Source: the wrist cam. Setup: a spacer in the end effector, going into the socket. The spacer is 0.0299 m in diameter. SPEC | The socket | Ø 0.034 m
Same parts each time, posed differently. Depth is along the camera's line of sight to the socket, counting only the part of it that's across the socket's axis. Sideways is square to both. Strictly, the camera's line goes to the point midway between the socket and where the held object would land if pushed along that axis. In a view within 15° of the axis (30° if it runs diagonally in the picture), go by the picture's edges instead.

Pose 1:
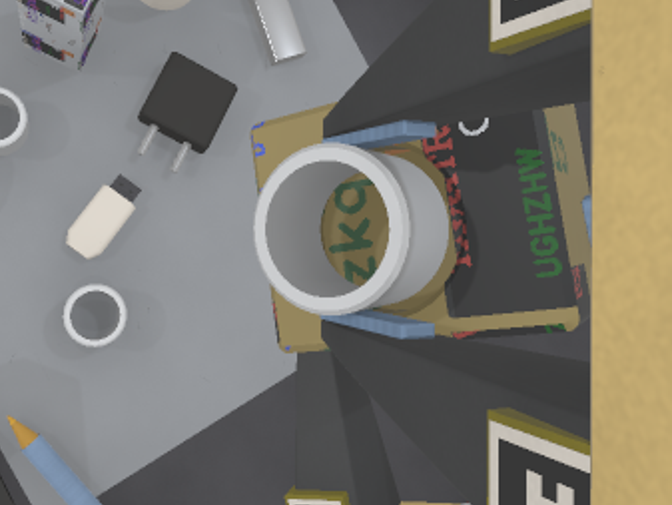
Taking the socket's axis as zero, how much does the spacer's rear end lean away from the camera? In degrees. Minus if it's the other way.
0
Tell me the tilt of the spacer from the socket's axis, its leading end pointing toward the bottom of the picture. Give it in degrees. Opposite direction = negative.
0
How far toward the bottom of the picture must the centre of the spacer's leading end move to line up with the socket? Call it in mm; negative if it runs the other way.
0
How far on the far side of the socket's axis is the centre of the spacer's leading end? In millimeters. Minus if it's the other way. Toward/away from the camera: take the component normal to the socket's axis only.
0
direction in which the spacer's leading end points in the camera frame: [0.53, 0.01, 0.85]

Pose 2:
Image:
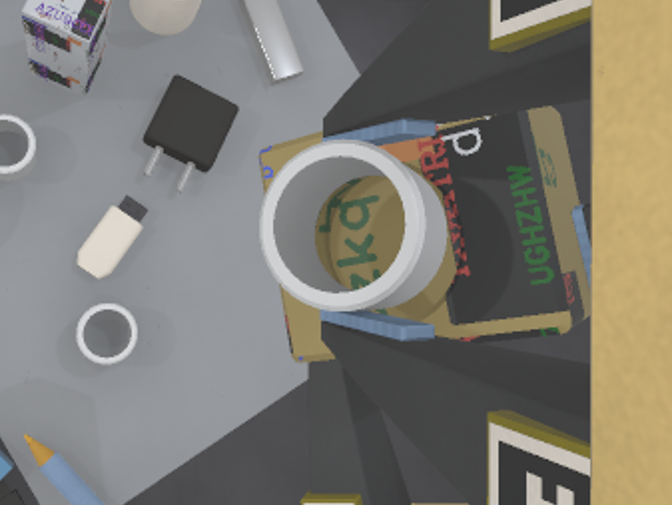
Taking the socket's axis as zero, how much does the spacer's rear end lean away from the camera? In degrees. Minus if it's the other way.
-8
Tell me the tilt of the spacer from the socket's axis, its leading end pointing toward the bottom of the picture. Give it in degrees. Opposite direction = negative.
+4
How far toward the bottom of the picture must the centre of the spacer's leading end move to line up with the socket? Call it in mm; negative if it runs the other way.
+2
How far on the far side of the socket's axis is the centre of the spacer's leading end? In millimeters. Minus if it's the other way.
-2
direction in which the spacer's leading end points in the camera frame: [0.41, 0.10, 0.91]

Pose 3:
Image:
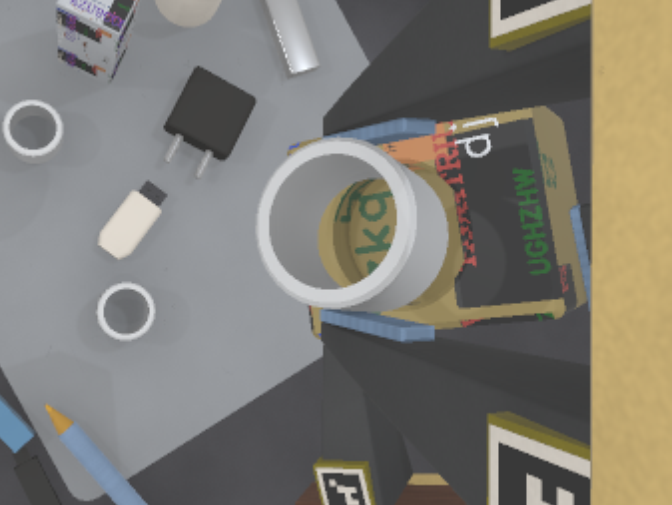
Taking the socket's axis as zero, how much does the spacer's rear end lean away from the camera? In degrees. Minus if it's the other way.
-3
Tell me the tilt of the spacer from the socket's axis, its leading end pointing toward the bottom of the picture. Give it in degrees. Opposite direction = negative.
+7
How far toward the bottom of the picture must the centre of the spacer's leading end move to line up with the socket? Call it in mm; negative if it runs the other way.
0
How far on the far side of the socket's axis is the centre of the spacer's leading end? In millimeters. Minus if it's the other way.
-6
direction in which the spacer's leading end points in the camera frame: [0.47, 0.14, 0.87]

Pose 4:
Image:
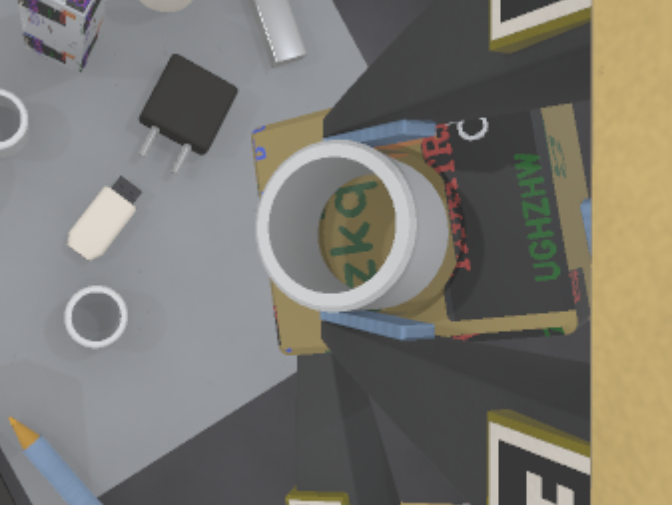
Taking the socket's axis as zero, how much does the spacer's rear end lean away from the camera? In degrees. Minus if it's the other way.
-3
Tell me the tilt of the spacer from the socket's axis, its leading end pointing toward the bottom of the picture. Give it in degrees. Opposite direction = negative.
+4
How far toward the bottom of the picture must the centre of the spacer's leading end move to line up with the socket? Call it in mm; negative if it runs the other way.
0
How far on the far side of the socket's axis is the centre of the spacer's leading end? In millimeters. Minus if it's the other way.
0
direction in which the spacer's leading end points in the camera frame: [0.48, 0.08, 0.87]

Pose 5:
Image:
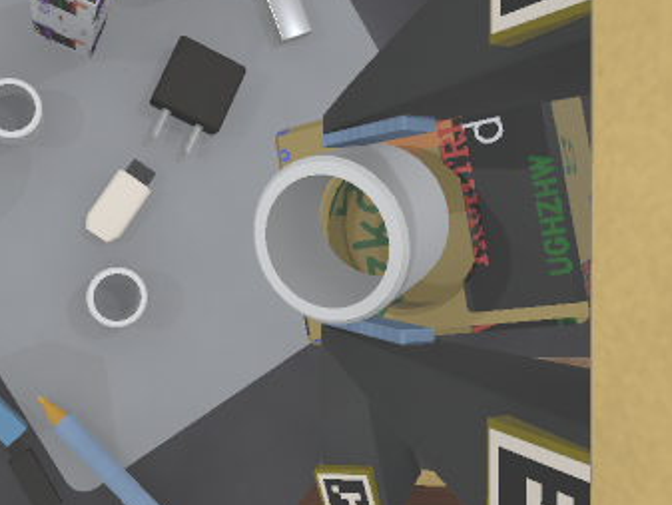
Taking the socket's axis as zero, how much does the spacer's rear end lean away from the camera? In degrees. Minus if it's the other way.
+1
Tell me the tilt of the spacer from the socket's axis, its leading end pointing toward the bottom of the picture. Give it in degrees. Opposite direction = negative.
-8
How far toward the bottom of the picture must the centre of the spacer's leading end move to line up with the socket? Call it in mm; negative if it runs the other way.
+3
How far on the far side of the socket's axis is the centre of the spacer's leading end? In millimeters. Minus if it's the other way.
-1
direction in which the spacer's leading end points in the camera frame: [0.52, -0.19, 0.83]

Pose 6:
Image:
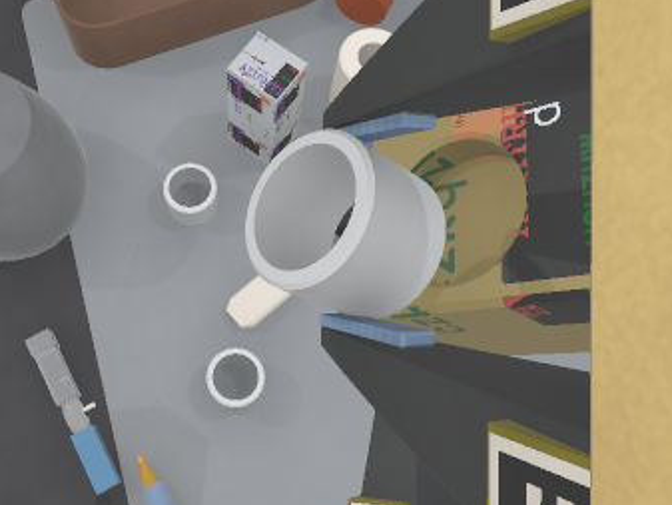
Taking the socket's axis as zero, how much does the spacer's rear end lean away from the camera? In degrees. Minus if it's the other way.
0
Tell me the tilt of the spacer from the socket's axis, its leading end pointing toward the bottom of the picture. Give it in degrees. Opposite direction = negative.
0
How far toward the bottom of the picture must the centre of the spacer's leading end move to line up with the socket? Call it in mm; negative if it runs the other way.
-14
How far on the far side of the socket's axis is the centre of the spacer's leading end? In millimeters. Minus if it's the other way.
-8
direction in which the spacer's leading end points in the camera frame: [0.71, 0.32, 0.63]

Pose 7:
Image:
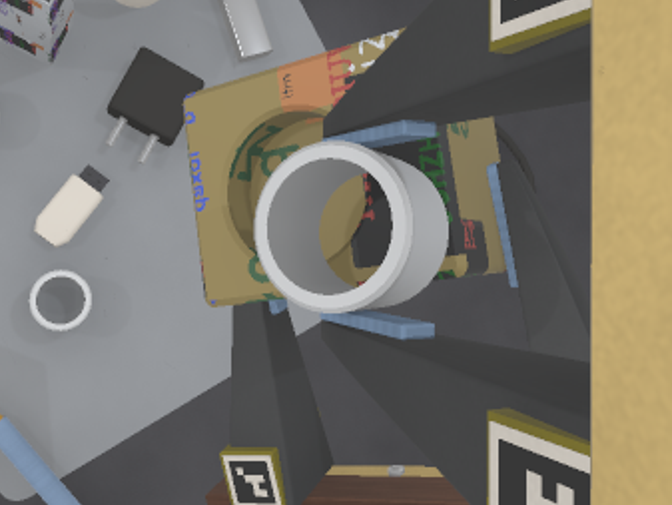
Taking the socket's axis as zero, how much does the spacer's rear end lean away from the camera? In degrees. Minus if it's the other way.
-1
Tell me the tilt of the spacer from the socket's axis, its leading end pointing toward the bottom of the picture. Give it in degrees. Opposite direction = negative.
+1
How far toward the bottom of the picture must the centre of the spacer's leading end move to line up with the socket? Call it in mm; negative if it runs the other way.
-7
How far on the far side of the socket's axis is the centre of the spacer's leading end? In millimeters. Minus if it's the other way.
-20
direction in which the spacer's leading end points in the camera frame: [0.51, 0.05, 0.86]
